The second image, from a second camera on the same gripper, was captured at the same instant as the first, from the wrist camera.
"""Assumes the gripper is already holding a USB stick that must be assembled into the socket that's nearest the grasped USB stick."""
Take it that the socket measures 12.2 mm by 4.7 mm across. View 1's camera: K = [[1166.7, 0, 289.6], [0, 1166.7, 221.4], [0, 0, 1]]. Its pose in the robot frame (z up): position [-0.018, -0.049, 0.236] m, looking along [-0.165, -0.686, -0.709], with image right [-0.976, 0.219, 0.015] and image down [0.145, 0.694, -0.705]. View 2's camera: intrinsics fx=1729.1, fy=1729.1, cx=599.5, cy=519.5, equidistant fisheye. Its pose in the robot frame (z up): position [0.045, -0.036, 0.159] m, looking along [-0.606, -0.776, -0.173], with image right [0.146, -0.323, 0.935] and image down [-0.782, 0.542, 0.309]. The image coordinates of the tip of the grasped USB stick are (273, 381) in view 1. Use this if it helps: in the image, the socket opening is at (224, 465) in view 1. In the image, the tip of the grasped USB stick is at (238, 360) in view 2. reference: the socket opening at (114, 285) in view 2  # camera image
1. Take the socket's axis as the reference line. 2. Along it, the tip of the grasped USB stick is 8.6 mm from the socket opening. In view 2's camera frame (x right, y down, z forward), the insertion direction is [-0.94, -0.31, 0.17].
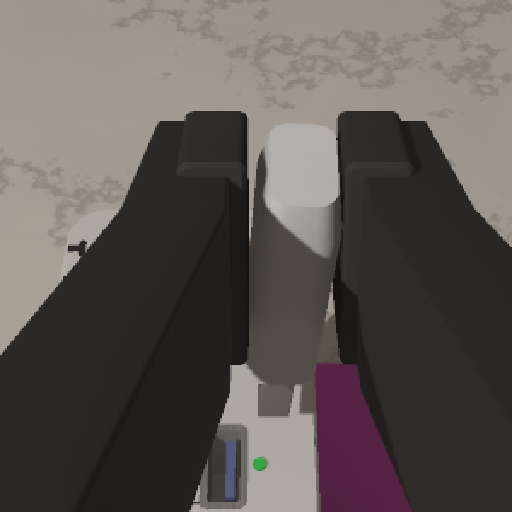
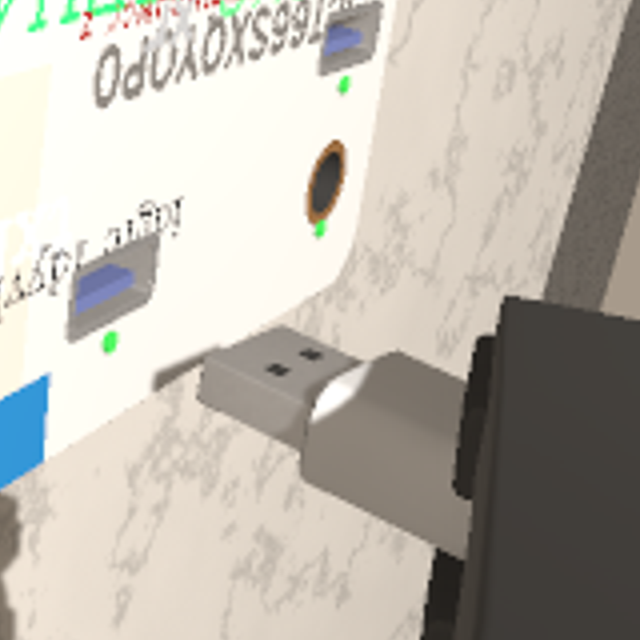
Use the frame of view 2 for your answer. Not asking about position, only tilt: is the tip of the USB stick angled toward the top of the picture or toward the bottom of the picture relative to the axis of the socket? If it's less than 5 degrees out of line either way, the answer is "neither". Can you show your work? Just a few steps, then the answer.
Tip at (238, 360)
20 mm back along its center line: (426, 449)
If it were straight, that would be at (442, 426)
The difference has a component of 26.4 px toward the bottom of the picture
At about 11.72 px/mm, that's 26.4 / 11.72 = 2.3 mm
Its rear end leans asin(2.3 / 20) = 7° that way, so its tip points toward the top of the picture
=> Up
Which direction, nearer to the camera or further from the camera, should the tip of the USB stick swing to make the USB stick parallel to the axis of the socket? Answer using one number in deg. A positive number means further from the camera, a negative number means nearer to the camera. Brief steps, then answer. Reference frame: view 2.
If it were straight, the USB stick would be seen about 67° from end-on
It's seen about 62° from end-on
Its rear end leans 67 - 62 = 5° nearer to the camera, so its tip points further from the camera
=> -5
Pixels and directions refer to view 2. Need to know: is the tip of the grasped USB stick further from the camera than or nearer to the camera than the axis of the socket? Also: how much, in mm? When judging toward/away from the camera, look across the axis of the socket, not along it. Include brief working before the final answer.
View 2: tip at (238, 360), socket at (114, 285)
View 1: tip at (273, 381), socket at (224, 465)
Let g be the gap along the axis, d the offset away from view 2's camera, and s the offset downward in view 2
s ≈ 3.0 mm
In view 2 it looks 12.7 mm out along the axis: 0.89 g + 0.46 d - 0.01 s = 12.7
In view 1 it looks 7.7 mm across the axis (right is positive): 0.47 d + 0.88 s = 7.7
Solving: g = 8.7 mm, d = 10.8 mm
=> Further, 10.8 mm
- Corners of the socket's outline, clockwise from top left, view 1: (209, 430), (240, 430), (239, 501), (206, 502)
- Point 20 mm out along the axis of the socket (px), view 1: (220, 382)
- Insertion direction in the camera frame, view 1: [-0.01, 0.71, 0.71]
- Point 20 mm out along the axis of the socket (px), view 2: (322, 350)
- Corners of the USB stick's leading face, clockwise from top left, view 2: (202, 355), (280, 322), (271, 366), (194, 401)
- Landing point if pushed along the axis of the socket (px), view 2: (156, 334)
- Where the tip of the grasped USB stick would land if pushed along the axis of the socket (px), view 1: (273, 415)
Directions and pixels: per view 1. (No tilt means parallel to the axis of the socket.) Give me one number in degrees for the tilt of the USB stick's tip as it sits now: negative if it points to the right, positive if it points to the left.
+3°
